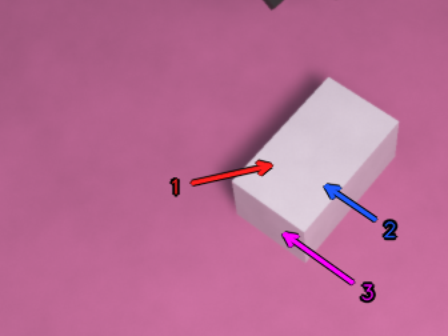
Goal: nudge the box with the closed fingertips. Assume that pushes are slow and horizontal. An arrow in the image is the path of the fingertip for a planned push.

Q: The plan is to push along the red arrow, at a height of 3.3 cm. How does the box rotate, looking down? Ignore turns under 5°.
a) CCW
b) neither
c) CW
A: a
